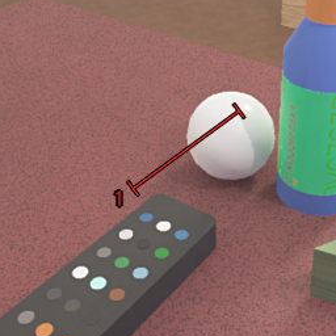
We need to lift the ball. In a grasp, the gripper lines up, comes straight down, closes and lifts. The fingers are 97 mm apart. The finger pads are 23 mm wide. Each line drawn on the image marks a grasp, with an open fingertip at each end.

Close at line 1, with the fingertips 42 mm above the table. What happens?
A finger hits the ball on the way in.
